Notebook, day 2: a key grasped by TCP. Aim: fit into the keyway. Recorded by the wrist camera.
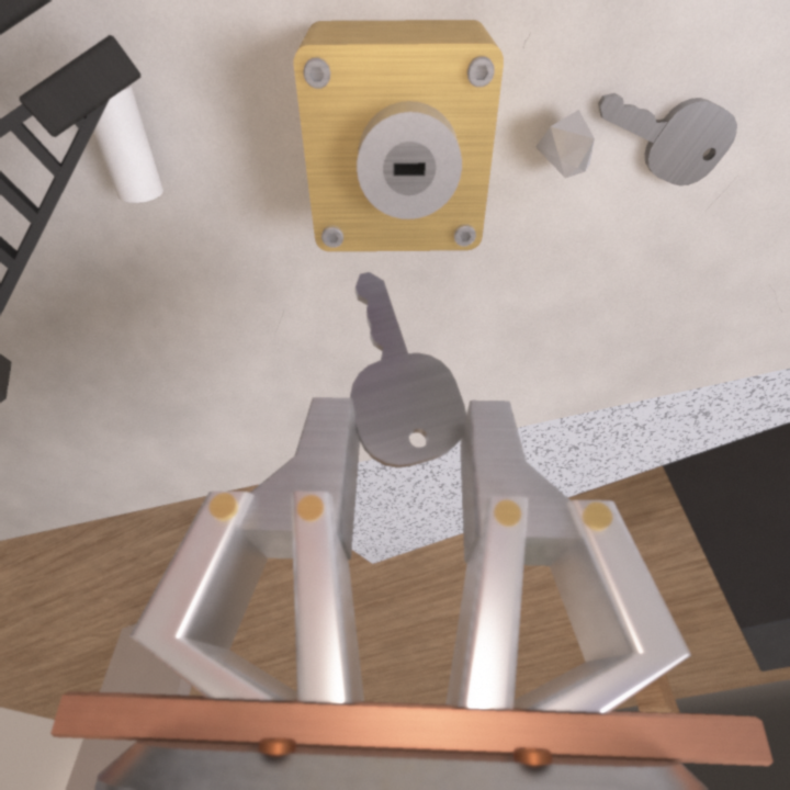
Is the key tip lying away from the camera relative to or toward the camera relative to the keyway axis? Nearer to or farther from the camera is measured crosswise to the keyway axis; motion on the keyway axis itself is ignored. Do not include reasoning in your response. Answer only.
away

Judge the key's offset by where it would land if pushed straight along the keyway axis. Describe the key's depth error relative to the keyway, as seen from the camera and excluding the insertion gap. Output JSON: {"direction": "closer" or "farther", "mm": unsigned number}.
{"direction": "farther", "mm": 13.6}

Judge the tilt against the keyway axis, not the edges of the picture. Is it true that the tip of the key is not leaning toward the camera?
No

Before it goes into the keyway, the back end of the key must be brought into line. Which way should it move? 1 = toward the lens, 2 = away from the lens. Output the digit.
1

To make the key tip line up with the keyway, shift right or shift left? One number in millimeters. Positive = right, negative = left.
11.2

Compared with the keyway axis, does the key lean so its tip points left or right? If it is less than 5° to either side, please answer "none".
left

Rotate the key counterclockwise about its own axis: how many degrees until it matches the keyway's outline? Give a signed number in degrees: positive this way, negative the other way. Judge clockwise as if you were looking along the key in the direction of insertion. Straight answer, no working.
1

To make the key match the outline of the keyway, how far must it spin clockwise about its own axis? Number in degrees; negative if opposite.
-1

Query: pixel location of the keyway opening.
(409, 169)

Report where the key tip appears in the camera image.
(364, 275)

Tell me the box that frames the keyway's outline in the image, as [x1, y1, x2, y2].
[393, 162, 425, 176]

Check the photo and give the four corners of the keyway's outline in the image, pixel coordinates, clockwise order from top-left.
(393, 162), (425, 162), (425, 175), (393, 176)

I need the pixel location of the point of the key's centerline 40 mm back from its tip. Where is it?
(416, 436)

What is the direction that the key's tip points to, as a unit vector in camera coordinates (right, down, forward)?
[-0.29, -0.92, 0.27]

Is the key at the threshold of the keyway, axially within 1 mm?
no

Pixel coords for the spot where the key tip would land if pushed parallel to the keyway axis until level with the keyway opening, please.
(367, 220)

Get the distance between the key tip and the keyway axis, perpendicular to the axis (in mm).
17.6 mm
